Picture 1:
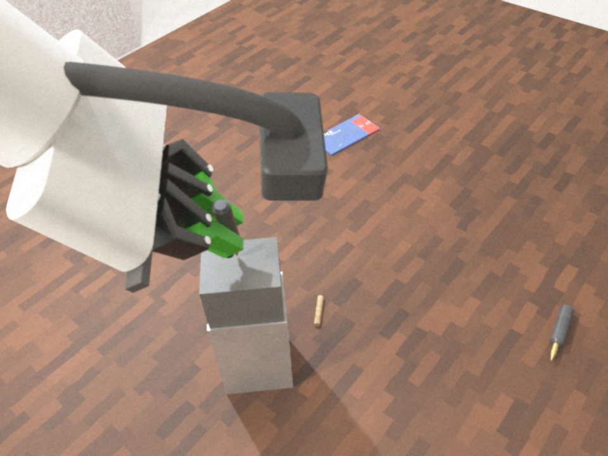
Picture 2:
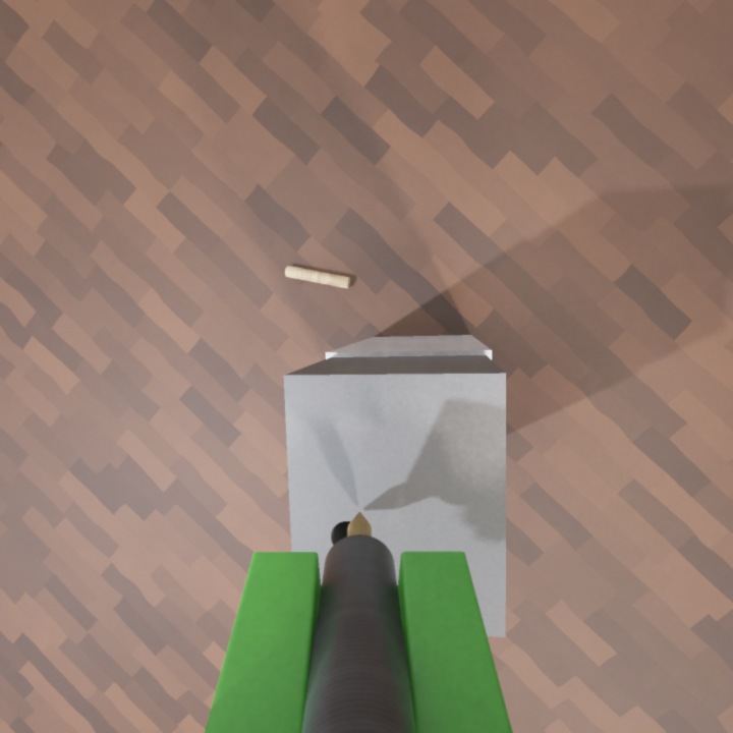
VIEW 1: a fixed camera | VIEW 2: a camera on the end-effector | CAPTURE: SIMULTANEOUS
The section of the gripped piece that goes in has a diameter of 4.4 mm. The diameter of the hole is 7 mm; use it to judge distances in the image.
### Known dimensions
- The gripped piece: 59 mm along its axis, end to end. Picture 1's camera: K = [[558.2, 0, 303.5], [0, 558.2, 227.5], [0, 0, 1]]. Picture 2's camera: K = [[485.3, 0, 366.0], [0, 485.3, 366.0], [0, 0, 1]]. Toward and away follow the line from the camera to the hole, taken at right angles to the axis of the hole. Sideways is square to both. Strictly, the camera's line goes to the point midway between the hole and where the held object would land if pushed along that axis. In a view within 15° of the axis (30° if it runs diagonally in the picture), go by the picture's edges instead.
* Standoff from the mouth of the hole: 1.2 mm
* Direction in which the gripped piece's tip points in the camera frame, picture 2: [-0.01, -0.15, 0.99]
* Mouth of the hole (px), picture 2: (347, 537)
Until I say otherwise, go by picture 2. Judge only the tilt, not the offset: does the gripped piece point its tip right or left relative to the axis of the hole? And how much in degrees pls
10° left
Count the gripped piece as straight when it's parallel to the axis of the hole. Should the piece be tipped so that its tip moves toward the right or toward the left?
Its tip should move toward the right.
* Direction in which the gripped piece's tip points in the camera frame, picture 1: [0.07, 0.54, 0.84]
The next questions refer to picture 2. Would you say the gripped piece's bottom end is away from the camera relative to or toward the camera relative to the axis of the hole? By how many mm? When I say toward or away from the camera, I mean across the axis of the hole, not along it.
6.3 mm toward
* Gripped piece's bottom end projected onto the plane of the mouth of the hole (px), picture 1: (237, 256)
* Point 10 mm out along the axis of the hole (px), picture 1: (227, 244)
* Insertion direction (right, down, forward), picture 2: [0.15, -0.11, 0.98]
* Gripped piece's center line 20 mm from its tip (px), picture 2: (359, 571)
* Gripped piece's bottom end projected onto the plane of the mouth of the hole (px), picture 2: (360, 511)
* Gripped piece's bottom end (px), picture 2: (359, 513)
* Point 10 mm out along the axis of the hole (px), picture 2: (337, 562)
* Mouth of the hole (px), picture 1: (229, 254)
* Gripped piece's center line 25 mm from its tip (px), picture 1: (230, 235)
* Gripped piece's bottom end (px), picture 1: (237, 255)
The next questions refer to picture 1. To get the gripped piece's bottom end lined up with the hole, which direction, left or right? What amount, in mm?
5.2 mm left
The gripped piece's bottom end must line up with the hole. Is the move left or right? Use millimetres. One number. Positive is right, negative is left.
-5.2
